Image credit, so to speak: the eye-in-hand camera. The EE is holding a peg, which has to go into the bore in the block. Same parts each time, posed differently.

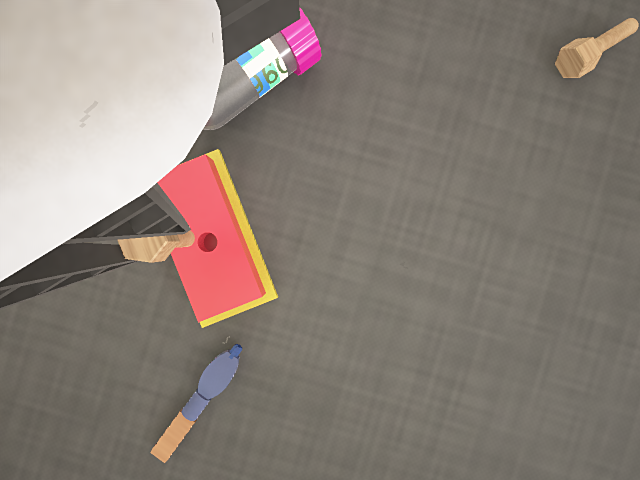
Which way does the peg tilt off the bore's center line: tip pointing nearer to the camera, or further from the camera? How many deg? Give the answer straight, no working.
0 degrees

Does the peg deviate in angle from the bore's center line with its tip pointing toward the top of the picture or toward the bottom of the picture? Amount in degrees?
0 degrees
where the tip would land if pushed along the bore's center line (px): [199, 238]

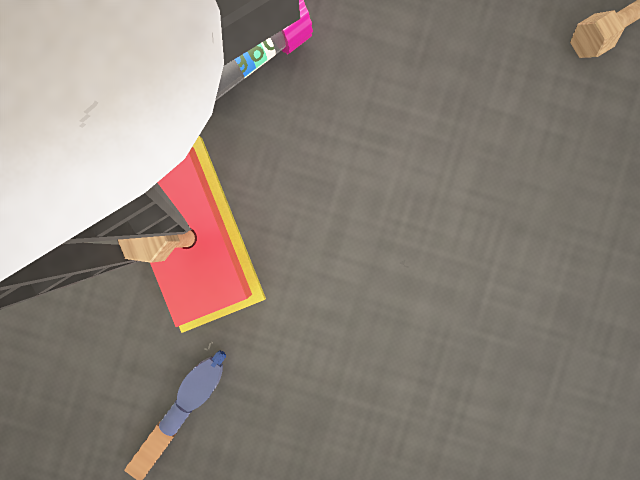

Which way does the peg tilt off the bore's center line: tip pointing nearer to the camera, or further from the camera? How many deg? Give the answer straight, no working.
0 degrees

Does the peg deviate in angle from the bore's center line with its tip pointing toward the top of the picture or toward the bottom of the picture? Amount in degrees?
0 degrees
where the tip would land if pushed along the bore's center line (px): [186, 238]

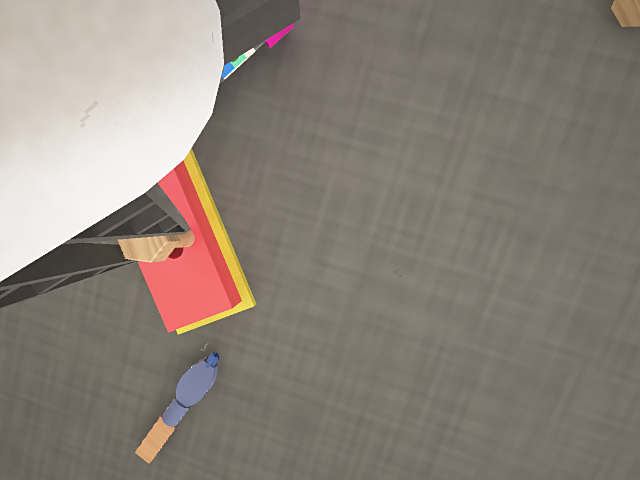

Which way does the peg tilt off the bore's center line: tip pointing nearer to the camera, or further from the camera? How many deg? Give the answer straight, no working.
8 degrees further

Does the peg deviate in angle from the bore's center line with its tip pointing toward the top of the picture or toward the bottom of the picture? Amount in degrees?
4 degrees down
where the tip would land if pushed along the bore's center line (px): [187, 237]

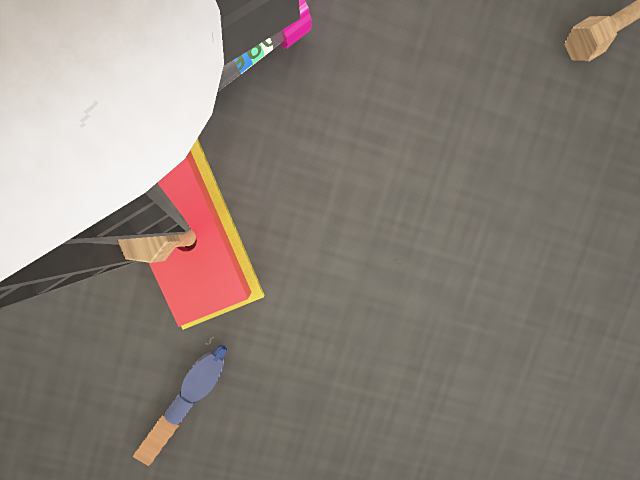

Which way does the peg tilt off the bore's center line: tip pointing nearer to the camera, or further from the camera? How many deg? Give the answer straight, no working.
3 degrees nearer

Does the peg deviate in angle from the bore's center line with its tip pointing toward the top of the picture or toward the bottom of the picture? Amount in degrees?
6 degrees down
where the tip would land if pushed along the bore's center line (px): [187, 237]

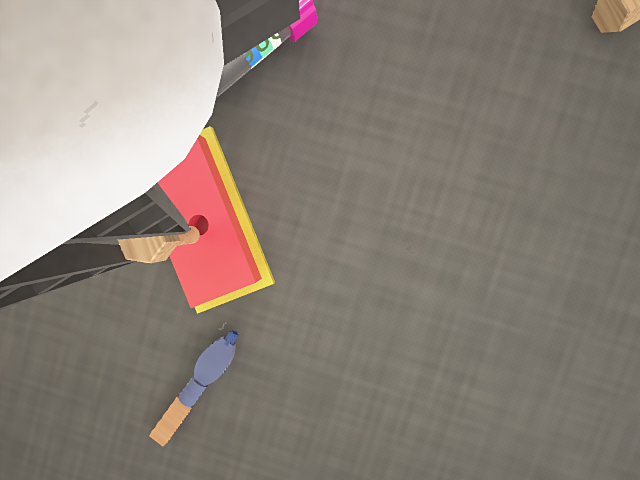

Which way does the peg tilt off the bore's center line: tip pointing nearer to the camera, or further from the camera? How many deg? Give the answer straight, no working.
0 degrees

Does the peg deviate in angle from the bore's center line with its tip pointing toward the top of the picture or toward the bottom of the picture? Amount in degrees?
0 degrees
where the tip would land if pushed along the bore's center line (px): [199, 234]

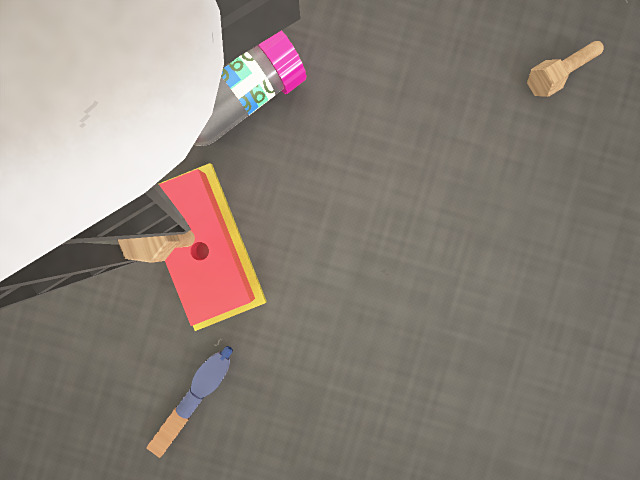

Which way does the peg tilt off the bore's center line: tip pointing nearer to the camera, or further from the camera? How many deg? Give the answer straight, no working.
0 degrees

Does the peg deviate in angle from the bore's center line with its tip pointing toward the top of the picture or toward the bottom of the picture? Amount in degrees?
0 degrees
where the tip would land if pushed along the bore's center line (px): [207, 238]

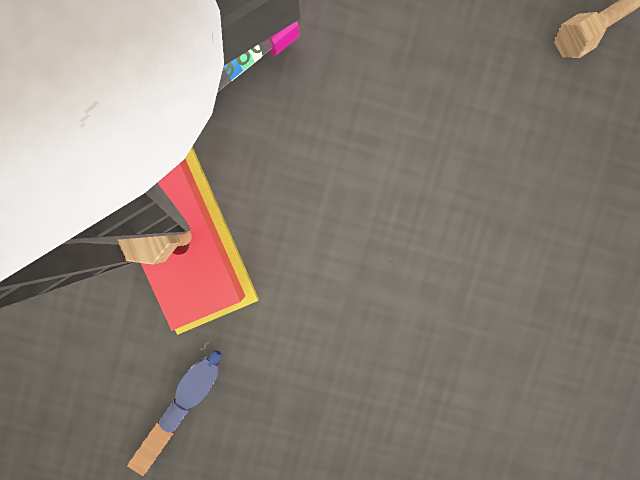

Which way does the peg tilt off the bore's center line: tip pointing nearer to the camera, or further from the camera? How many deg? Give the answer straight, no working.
1 degree further

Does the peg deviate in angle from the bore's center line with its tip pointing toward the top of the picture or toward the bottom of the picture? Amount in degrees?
1 degree down
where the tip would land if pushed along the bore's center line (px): [184, 236]

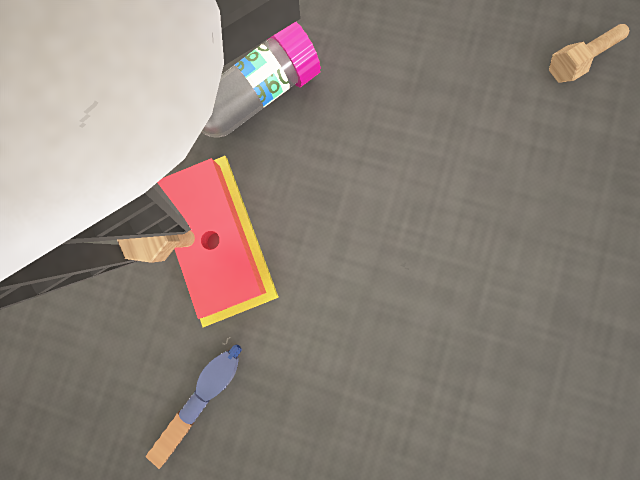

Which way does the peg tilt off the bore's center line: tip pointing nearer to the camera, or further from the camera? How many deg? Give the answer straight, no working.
5 degrees further

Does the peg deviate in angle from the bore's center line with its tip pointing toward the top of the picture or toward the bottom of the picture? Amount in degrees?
5 degrees up
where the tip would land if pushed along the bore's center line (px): [206, 243]
